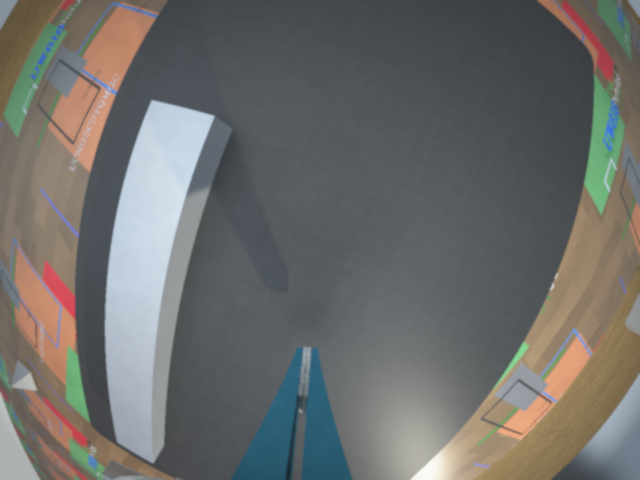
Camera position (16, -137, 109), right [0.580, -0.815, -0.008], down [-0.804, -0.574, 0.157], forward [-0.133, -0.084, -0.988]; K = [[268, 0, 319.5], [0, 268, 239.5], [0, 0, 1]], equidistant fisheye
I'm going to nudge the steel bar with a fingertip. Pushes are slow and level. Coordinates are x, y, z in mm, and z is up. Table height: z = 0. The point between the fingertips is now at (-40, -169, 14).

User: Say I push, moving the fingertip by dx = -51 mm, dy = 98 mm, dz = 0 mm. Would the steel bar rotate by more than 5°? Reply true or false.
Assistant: true

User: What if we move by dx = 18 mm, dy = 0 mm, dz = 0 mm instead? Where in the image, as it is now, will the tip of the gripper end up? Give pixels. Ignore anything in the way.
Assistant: (333, 323)
